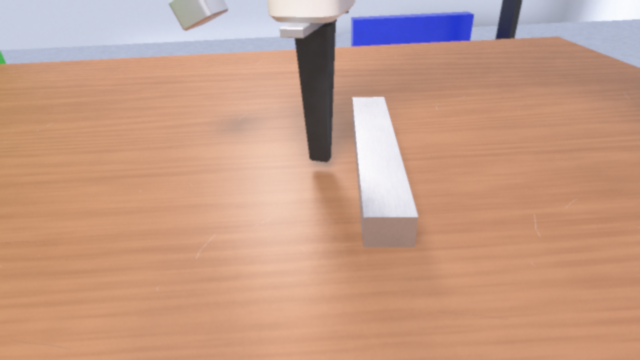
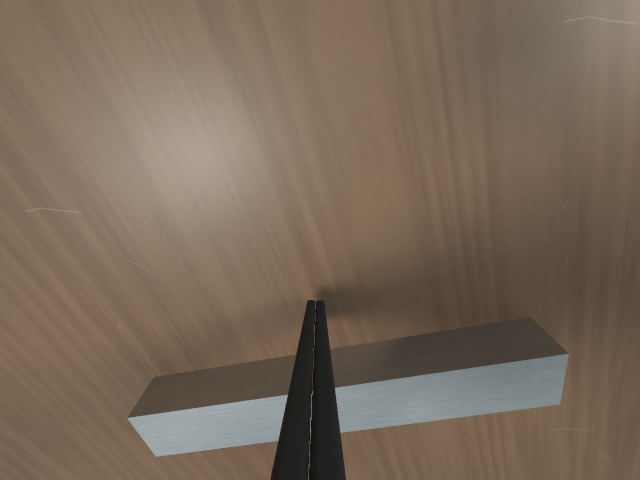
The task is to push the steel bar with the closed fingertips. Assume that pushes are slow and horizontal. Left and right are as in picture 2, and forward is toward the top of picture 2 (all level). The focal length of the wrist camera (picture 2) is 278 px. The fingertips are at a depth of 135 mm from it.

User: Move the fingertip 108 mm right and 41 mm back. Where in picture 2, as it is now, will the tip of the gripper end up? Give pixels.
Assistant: (514, 376)

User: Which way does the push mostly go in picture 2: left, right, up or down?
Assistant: right

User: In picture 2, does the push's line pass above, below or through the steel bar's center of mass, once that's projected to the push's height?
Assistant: Above it

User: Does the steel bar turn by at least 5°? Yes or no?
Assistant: Yes

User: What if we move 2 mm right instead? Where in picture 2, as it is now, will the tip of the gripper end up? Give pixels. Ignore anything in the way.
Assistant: (320, 313)
